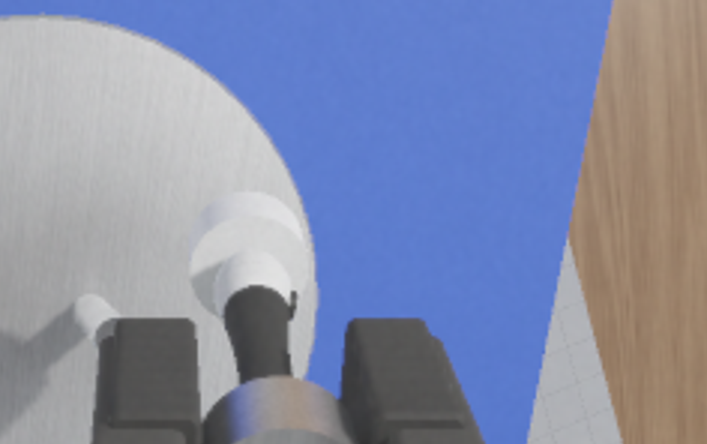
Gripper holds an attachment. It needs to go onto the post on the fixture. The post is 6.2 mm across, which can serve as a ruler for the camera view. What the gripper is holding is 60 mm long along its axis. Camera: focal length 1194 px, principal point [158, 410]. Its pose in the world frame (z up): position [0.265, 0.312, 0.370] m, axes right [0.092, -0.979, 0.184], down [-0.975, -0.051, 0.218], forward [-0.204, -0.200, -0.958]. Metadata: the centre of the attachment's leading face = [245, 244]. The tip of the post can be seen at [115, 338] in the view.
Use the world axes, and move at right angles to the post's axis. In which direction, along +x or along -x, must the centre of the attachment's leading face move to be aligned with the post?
-x
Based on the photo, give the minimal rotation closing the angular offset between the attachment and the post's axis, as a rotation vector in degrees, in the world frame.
[8, 20, 0]
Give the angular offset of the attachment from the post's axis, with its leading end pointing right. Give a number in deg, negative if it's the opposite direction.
10
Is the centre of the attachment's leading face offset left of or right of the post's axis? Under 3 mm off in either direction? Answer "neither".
Right
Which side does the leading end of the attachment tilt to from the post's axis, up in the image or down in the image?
Up
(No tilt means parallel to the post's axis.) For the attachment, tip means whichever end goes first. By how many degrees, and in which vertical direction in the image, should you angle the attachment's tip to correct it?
19° down
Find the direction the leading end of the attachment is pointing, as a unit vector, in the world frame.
[0.34, -0.14, -0.93]
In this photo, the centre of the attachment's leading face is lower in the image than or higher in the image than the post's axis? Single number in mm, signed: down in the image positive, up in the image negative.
-15.1
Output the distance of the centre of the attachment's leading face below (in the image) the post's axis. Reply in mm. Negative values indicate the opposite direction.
-15.1
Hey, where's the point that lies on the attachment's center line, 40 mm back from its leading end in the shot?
[267, 392]
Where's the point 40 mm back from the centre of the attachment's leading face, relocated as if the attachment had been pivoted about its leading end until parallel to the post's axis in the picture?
[341, 276]
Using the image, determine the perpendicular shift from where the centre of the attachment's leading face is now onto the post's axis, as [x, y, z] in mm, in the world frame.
[-16.6, 14.4, 0.0]
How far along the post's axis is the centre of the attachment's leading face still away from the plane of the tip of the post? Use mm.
Hard to tell when looking along the axis: roughly 12 to 31 mm. A side view would help.
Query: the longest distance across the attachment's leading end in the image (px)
114 px
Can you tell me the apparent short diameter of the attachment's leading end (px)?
104 px
